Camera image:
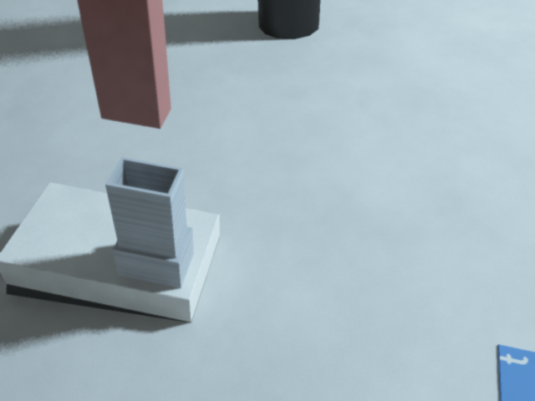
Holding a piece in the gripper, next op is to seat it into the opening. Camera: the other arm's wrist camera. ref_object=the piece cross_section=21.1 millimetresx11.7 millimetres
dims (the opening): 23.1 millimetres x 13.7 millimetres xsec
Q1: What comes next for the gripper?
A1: It's lined up and straight, so guide it straight in.
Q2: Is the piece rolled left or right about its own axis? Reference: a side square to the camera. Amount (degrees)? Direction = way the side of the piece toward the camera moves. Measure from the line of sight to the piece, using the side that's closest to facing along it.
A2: Left, 25°
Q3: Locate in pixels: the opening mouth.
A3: (145, 176)
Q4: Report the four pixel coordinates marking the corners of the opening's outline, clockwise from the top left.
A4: (123, 159), (178, 169), (168, 193), (109, 182)
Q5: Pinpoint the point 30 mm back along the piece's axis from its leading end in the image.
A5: (126, 37)
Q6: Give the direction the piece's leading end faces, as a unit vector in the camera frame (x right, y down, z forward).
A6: [-0.07, 0.69, 0.72]
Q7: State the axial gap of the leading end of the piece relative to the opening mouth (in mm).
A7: 29.1 mm
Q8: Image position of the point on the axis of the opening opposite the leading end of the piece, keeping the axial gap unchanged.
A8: (136, 116)
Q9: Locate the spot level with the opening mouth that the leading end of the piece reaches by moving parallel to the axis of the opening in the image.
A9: (145, 175)
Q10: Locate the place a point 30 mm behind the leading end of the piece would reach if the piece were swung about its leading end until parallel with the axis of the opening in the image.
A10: (126, 37)
